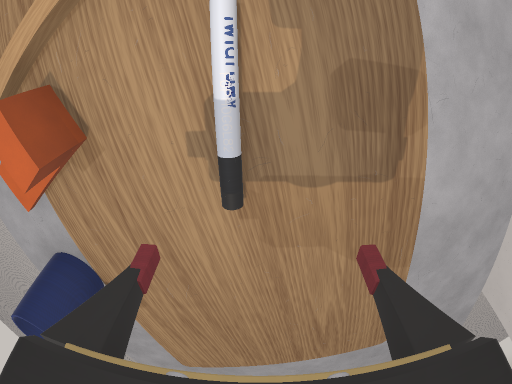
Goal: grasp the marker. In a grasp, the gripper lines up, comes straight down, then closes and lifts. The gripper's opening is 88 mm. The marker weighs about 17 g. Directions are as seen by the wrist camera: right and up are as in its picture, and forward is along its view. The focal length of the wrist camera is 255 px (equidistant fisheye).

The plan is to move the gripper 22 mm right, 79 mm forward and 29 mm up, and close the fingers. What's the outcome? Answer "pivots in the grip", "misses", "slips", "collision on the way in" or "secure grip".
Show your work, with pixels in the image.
Open fingertips: [226, 187] and [344, 188]
Their height above the table: 6 mm
Way in: a finger hits the marker at [223, 189].
Answer: collision on the way in

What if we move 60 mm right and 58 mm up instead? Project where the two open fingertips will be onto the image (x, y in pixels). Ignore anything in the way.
[296, 119] and [453, 133]

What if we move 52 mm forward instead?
[188, 233] and [326, 233]

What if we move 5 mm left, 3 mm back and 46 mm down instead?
[158, 340] and [340, 343]

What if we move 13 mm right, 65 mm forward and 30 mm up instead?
[211, 186] and [340, 186]

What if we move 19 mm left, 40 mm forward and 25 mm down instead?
[157, 274] and [300, 278]

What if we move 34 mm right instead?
[235, 254] and [418, 246]

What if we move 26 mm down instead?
[163, 305] and [352, 305]

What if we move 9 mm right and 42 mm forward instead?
[198, 236] and [344, 235]
